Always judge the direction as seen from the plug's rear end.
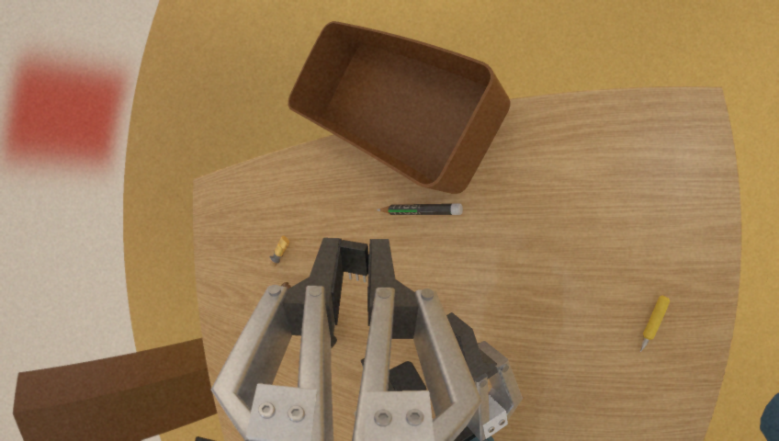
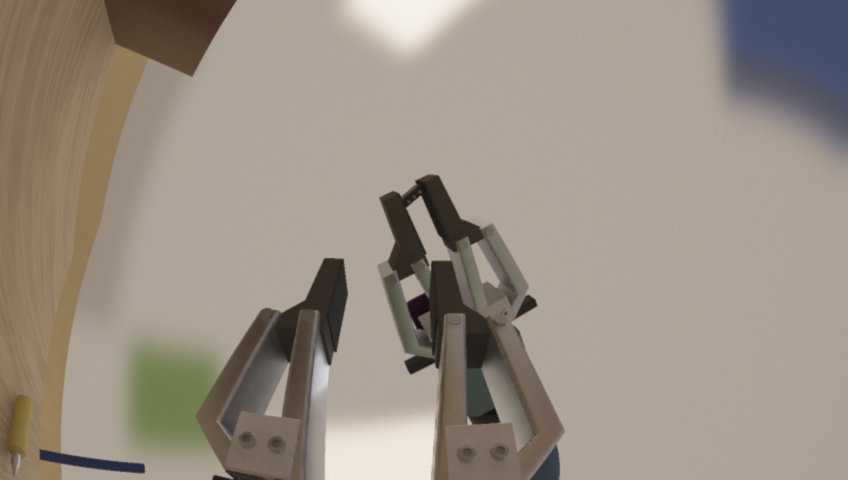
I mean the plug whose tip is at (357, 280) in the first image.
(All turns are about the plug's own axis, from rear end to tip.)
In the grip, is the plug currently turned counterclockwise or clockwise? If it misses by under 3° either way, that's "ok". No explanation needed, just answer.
clockwise

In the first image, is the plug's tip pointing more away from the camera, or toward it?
away

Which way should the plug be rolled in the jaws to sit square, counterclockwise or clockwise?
counterclockwise
